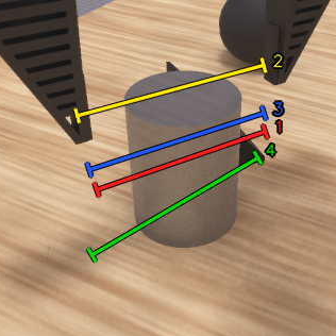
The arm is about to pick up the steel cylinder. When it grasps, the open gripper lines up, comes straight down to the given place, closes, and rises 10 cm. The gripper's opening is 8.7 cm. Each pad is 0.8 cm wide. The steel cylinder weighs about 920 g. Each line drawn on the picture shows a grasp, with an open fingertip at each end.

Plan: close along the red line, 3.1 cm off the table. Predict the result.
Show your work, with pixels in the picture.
Open fingertips: (96, 189) and (265, 131)
Way in: clear.
The fingers overlap it by 3.2 cm from their tips.
Width at the pads: 4.8 cm
Once gripped, the pads press on it head-on.
Weight: about 920 g
Center of mass: (184, 158), 0.0 cm horizontally from the middle of where it's gripped
The pads can hold that.
Answer: It's held firmly, and lifts cleanly.
